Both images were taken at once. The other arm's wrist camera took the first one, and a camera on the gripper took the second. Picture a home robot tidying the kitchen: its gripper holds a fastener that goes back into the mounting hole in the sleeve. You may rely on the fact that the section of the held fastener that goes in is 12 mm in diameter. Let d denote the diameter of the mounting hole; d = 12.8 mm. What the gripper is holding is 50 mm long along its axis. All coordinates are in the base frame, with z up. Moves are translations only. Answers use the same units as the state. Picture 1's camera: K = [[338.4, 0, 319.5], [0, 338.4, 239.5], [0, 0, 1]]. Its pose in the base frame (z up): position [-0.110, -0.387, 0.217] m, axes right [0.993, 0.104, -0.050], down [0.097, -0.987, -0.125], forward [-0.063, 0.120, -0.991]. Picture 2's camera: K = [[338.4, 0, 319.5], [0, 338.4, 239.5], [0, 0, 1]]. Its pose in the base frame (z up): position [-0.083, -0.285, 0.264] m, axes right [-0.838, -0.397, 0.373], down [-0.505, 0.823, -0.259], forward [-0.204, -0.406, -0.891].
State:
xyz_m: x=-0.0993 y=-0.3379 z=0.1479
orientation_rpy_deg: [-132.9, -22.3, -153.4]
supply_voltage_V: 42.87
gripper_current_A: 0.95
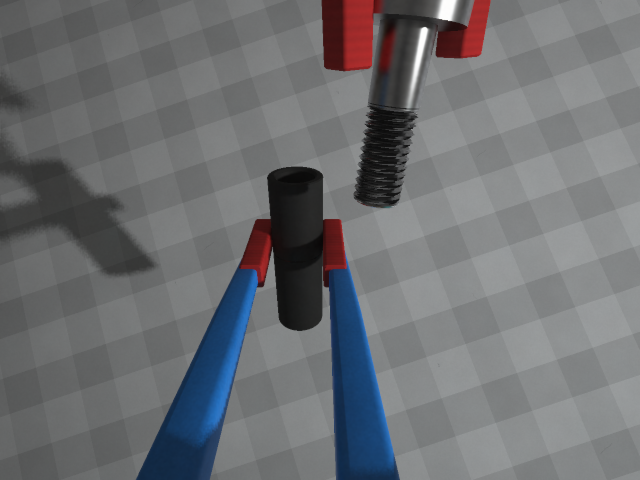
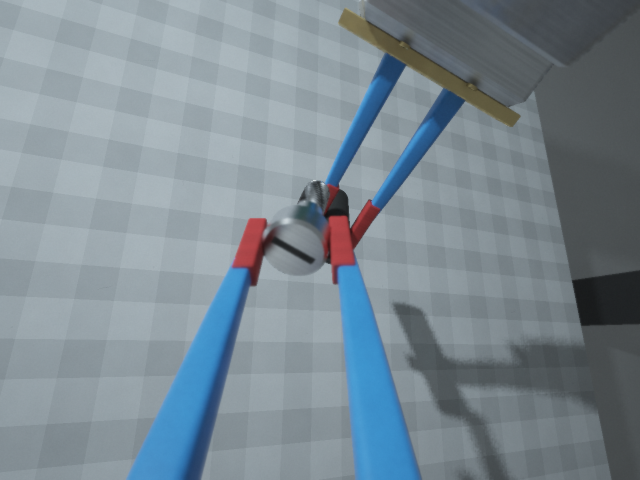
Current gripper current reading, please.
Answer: 0.95 A

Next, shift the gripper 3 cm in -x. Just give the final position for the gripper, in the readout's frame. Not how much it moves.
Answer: x=-0.1293 y=-0.3379 z=0.1479

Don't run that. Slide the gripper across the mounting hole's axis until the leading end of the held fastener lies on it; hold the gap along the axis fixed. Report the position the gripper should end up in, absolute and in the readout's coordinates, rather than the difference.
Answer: x=-0.1241 y=-0.3245 z=0.1284
